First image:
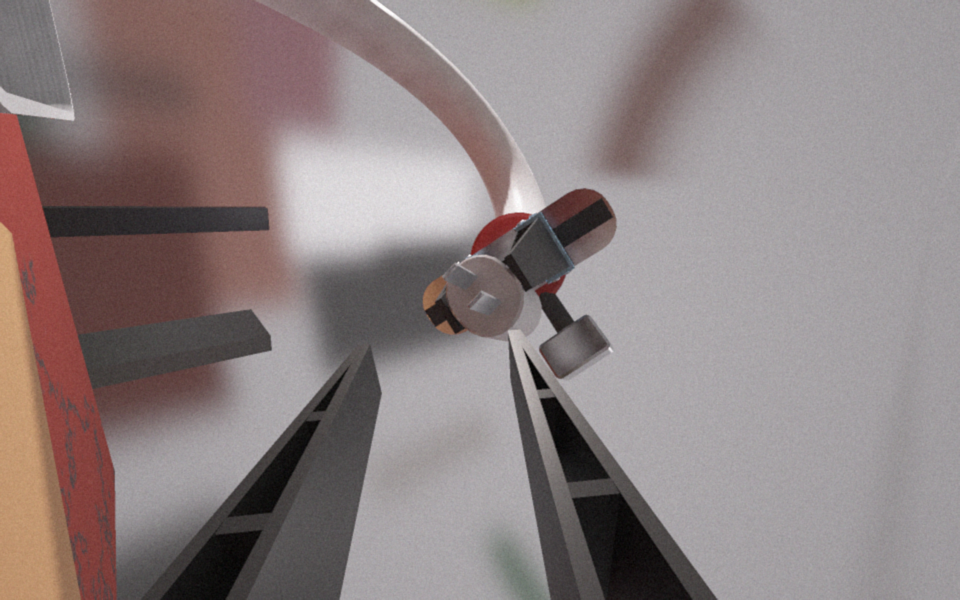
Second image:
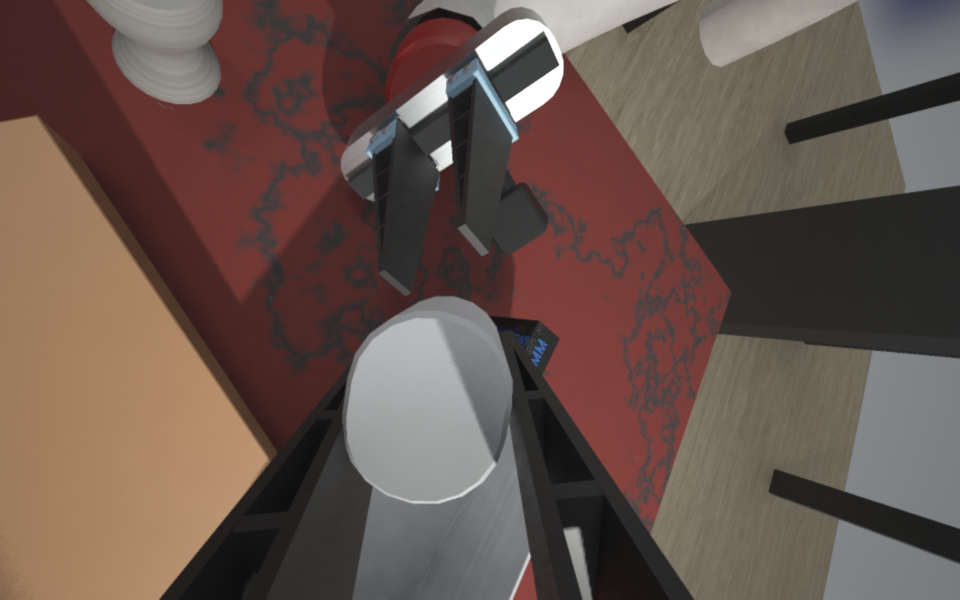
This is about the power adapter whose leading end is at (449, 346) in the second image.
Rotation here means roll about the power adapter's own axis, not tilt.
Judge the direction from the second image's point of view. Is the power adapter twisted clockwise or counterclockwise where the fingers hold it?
clockwise
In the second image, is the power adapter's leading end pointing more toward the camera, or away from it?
away
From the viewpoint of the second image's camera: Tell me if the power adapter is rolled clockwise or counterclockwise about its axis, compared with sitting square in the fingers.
clockwise
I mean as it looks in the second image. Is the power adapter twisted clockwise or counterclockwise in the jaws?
clockwise
